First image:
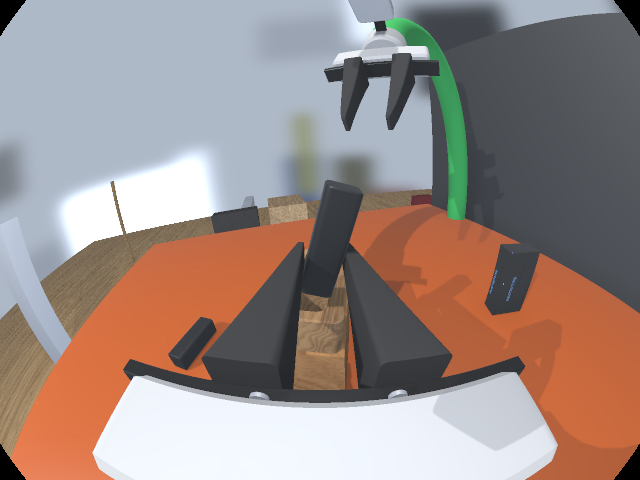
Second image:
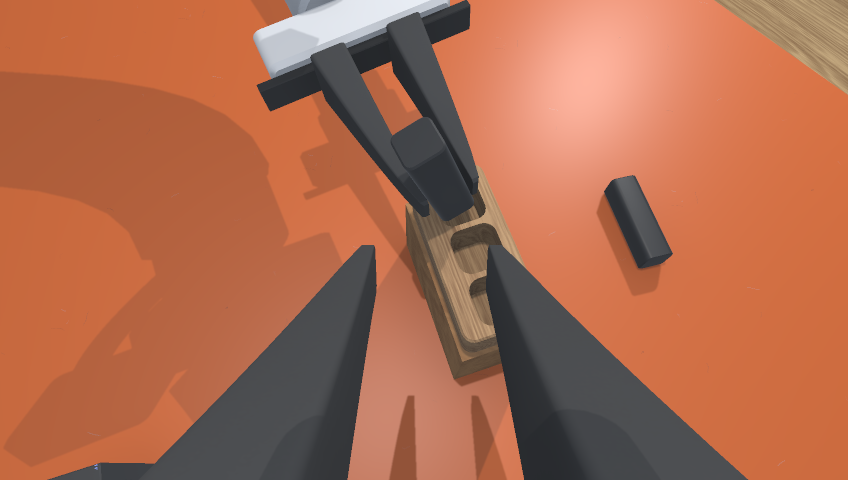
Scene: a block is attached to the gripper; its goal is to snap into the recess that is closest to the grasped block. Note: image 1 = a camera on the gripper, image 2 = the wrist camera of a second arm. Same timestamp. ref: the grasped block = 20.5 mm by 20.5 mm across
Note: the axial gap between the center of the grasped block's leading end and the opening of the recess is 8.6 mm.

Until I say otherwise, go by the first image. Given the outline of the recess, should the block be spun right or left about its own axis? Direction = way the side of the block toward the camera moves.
Left

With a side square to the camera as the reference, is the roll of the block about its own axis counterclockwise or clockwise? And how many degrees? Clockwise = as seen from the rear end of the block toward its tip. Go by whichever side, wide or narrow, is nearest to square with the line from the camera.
Counterclockwise, 8°

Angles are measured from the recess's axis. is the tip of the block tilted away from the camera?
yes

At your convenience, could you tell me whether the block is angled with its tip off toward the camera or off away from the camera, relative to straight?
Away

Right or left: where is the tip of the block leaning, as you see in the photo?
left

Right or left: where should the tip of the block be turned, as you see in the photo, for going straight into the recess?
right

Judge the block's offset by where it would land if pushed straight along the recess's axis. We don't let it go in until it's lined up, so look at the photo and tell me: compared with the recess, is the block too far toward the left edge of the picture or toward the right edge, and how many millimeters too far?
Toward the right edge, 5 mm

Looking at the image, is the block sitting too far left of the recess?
No

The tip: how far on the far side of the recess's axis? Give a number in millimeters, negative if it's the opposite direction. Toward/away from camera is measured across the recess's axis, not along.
1
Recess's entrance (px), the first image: (308, 298)
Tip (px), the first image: (315, 287)
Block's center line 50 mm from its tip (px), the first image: (336, 214)
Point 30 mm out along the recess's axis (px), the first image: (307, 258)
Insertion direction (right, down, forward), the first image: [0.00, 0.92, 0.38]
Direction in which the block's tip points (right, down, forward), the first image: [-0.23, 0.89, 0.39]
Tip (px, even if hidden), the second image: (451, 199)
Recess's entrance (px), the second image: (459, 202)
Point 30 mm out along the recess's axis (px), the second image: (459, 175)
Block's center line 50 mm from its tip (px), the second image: (427, 159)
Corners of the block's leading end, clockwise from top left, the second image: (429, 195), (458, 177), (474, 204), (444, 222)
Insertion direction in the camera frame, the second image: [0.05, 0.38, 0.92]
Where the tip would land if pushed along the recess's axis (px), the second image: (451, 207)
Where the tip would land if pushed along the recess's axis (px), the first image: (315, 297)

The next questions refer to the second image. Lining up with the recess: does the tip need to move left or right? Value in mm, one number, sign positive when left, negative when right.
-4

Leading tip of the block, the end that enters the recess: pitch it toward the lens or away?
Toward the lens

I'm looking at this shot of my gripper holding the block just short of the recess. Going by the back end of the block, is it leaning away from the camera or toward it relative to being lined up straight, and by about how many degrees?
Toward the camera, 5°
